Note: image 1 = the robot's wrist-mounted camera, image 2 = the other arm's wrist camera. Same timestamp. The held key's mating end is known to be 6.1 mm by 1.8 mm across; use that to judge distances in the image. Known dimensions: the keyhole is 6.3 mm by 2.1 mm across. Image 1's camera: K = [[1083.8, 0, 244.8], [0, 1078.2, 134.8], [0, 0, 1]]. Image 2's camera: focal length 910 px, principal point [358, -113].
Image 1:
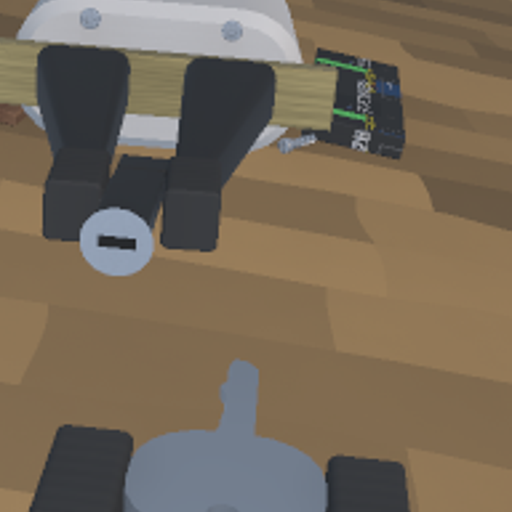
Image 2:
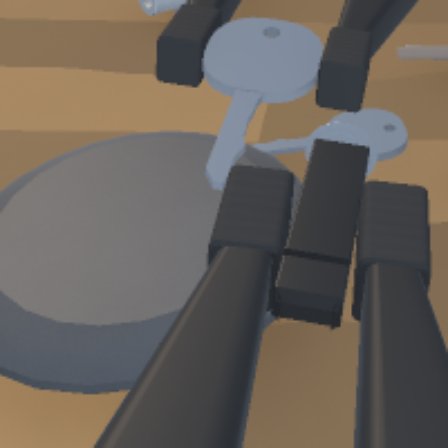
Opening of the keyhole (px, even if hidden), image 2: [341, 153]
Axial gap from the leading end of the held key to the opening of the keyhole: 6.8 mm
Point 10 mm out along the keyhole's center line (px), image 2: [348, 119]
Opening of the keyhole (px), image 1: [116, 242]
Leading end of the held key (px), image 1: [240, 365]
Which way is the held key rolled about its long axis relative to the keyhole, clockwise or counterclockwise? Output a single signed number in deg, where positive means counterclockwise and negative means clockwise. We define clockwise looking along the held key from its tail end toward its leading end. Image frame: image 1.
0
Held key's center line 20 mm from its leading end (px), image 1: [233, 423]
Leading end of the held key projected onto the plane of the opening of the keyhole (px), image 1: [242, 344]
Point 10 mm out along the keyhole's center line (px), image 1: [105, 269]
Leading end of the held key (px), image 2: [217, 185]
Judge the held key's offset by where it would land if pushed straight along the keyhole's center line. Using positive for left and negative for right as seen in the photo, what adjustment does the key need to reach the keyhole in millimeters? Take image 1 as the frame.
+24.0 mm
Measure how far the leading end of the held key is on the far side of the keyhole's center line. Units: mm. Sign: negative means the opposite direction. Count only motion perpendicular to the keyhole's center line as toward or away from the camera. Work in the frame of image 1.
+13.2
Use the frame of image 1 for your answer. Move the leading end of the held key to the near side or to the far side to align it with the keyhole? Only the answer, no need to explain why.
Near side
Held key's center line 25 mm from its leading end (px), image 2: [249, 96]
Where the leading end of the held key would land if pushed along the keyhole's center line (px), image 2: [207, 210]
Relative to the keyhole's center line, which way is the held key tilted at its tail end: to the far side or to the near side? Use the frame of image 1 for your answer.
Near side
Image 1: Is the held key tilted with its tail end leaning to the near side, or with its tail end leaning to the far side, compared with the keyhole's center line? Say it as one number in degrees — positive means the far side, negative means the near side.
-7
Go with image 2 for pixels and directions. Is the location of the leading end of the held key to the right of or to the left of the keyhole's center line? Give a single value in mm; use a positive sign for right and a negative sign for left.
-18.8
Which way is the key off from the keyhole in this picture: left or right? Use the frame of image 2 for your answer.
left
